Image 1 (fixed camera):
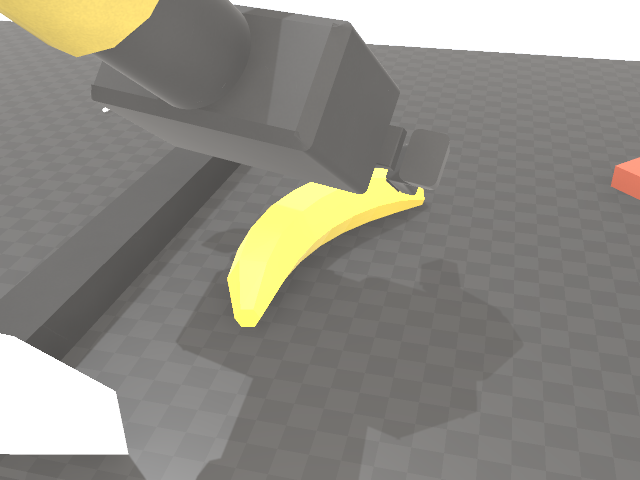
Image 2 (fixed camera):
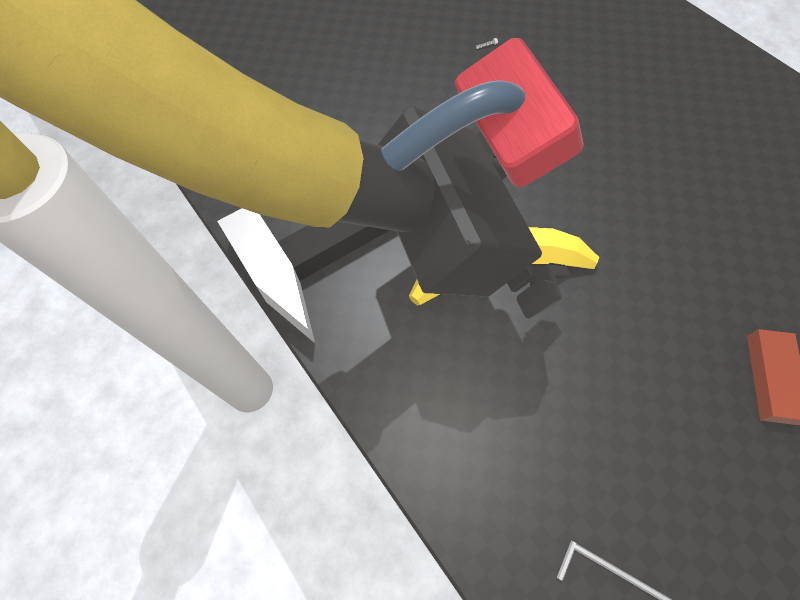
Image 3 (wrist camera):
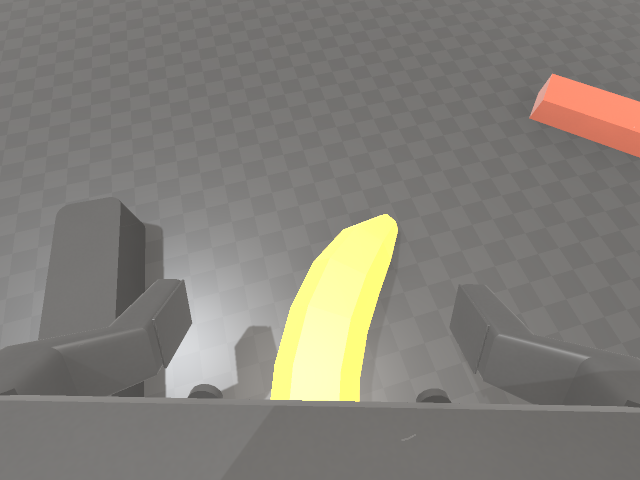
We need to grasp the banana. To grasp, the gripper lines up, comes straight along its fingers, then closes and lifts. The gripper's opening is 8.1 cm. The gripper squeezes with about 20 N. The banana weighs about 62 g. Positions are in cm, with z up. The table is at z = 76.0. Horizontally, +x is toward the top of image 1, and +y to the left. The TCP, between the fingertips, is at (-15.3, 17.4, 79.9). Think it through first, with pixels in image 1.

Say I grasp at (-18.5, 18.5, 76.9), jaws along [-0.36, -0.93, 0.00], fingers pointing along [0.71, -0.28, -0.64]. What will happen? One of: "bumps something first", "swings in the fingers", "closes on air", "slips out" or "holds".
Open fingertips: (227, 228) and (386, 260)
Their height above the table: 0.9 cm
Way in: clear.
The fingers overlap it by 3.1 cm from their tips.
Width at the pads: 3.0 cm
Once gripped, the pads press on it head-on.
Weight: about 62 g
Center of mass: (316, 223)
The pads can hold that.
Answer: holds
